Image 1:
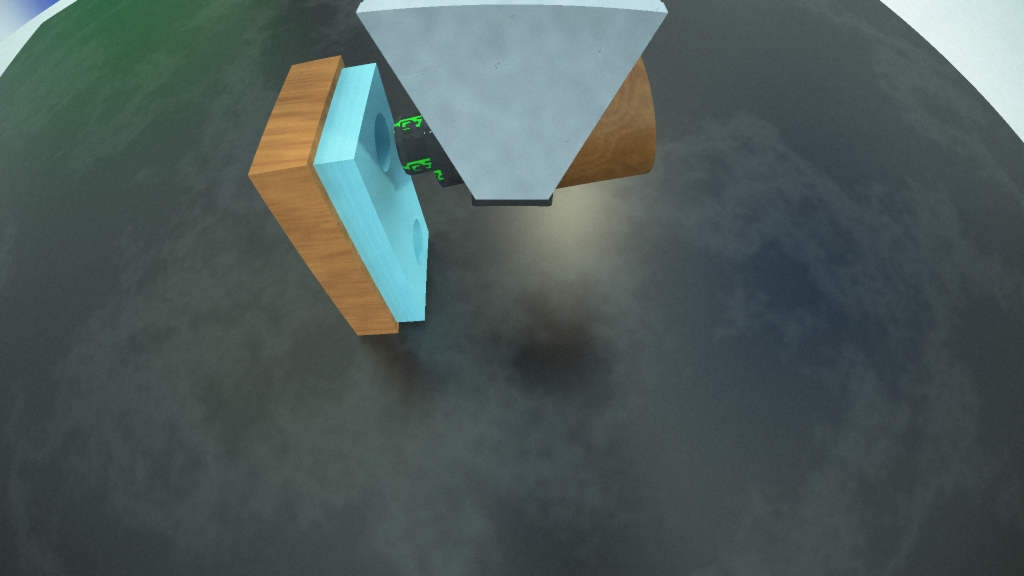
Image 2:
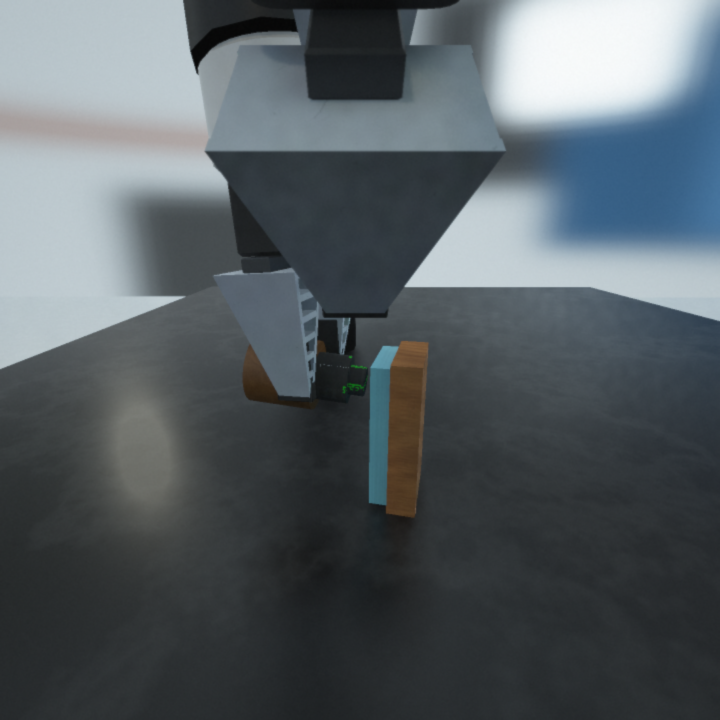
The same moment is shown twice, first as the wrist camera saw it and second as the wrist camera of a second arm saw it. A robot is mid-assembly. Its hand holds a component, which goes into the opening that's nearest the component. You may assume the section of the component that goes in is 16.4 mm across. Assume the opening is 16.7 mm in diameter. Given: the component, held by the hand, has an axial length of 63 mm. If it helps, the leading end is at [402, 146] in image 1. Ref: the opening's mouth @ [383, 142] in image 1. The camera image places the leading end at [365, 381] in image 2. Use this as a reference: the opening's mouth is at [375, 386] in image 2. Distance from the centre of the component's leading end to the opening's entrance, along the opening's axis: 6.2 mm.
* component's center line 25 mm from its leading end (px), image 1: [494, 126]
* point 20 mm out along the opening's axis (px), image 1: [454, 133]
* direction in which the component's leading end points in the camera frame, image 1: [-0.98, 0.18, 0.06]
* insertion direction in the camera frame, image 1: [-1.00, 0.08, 0.03]
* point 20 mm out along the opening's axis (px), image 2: [339, 383]
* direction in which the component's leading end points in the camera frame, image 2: [0.98, 0.13, -0.12]
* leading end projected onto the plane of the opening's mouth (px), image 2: [376, 382]
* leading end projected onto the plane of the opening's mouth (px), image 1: [380, 149]

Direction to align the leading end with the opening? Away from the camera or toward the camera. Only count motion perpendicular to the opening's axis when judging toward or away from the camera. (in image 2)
toward

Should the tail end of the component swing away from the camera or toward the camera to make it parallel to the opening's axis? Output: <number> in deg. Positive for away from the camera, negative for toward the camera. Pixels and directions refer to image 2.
6

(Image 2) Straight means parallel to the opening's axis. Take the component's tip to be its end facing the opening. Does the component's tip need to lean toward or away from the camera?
It needs to lean toward the camera.

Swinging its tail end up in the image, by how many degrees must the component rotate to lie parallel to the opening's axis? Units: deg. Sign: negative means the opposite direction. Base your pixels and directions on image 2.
-3

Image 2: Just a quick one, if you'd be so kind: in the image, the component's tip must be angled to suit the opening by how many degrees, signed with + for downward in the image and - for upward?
-3°

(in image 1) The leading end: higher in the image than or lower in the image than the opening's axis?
lower

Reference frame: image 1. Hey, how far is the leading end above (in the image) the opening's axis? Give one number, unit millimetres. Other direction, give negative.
-1.9

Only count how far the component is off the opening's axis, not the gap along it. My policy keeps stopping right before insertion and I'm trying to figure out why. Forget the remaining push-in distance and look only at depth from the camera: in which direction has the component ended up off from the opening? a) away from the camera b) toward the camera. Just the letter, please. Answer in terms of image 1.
b
